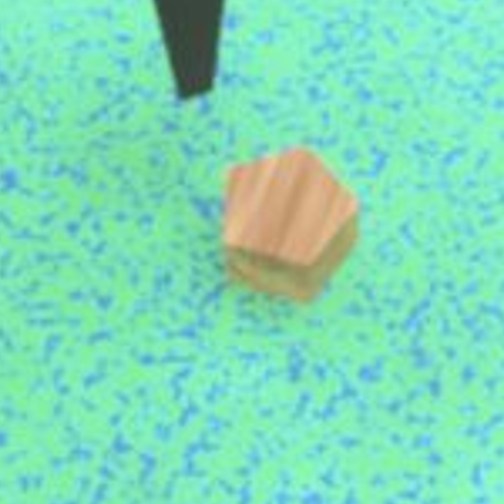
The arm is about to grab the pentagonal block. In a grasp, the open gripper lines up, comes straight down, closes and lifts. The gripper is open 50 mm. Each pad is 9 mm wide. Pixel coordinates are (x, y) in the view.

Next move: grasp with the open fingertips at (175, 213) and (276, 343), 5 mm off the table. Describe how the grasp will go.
It slips out as the fingers close.
